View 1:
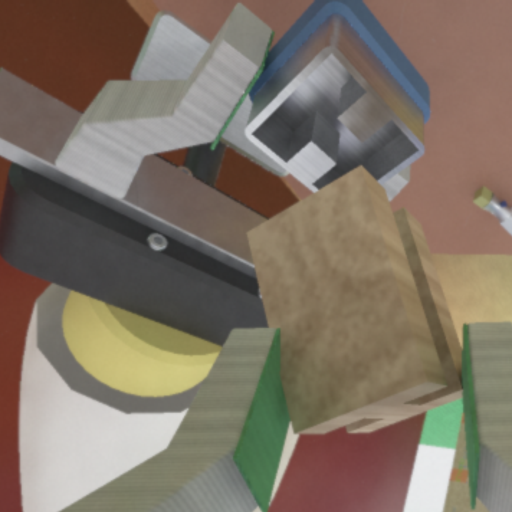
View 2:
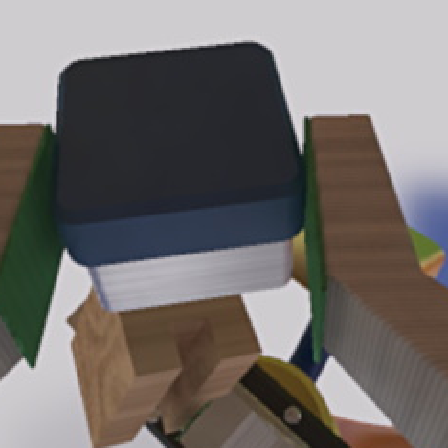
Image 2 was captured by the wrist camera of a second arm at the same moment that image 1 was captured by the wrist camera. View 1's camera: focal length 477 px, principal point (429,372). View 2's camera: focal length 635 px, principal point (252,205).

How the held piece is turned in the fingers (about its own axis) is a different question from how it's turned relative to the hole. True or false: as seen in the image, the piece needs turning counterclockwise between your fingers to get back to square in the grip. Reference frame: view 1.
False
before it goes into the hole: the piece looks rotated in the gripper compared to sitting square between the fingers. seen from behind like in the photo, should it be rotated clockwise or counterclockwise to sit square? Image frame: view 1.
clockwise
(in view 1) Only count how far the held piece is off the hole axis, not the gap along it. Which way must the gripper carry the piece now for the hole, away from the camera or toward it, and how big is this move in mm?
Toward the camera, 2.1 mm.
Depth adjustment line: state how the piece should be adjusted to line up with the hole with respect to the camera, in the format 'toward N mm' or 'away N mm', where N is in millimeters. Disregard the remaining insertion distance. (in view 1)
toward 2.1 mm
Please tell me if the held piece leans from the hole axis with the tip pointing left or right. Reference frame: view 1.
Left
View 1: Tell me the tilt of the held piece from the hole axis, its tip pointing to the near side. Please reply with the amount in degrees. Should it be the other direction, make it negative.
12
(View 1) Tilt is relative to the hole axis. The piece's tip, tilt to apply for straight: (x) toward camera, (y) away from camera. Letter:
y
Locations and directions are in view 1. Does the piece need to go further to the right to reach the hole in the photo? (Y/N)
N
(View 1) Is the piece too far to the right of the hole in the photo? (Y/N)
Y
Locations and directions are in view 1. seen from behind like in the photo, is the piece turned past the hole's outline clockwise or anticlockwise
clockwise
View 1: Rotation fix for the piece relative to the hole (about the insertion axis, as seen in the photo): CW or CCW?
CCW
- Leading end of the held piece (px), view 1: (340,228)
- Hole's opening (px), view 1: (336,142)
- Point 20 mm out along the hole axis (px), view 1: (328,204)
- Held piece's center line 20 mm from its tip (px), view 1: (366,317)
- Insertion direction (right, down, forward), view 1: [-0.02, -0.87, 0.50]
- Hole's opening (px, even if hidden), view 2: (189,224)
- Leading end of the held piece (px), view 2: (183,302)
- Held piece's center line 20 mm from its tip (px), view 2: (156,348)
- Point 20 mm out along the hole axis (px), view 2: (199,290)
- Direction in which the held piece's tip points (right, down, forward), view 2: [0.36, -0.60, -0.71]
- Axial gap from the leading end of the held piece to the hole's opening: 23.7 mm
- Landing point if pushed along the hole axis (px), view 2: (167,227)
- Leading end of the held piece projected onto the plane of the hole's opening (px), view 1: (348,153)
